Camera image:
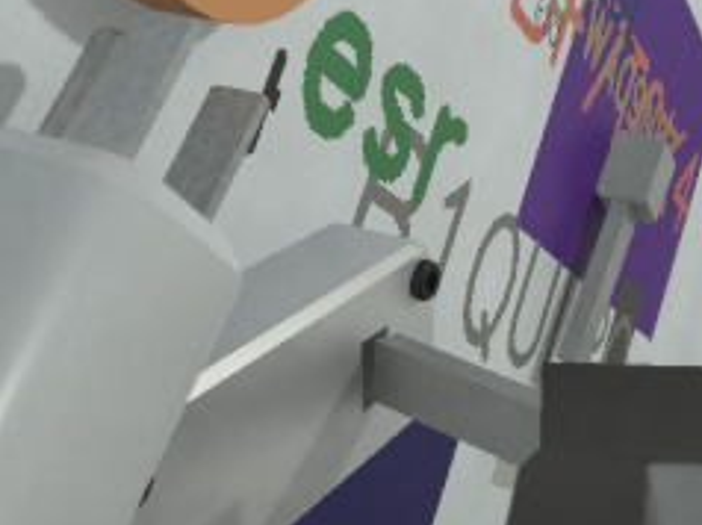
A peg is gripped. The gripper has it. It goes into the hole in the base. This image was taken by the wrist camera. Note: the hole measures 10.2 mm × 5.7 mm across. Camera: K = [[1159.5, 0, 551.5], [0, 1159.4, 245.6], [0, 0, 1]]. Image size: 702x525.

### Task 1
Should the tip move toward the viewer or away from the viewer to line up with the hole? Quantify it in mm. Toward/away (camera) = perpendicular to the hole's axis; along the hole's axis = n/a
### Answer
toward, 1.0 mm
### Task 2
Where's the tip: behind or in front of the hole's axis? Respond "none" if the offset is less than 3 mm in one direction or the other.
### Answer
none
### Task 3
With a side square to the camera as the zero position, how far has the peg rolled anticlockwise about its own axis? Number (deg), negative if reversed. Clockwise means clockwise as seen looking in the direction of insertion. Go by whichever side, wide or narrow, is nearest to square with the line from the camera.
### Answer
31
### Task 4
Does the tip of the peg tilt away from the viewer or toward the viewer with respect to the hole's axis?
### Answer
away
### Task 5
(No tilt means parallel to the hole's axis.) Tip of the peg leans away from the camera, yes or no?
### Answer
Yes
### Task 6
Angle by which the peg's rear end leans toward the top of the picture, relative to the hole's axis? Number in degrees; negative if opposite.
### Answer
-6
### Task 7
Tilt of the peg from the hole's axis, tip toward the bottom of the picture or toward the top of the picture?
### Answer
up
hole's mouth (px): (374, 369)
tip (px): (384, 366)
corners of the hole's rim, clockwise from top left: (363, 344), (386, 328), (385, 392), (363, 410)
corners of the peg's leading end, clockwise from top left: (375, 340), (397, 332), (392, 390), (370, 399)
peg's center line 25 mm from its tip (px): (528, 428)
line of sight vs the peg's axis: 53°
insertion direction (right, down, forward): [-0.91, -0.21, 0.37]
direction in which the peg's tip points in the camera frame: [-0.81, -0.27, 0.52]
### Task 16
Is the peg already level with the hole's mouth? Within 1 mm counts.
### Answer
yes
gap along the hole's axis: 0.7 mm
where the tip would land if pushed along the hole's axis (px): (379, 364)
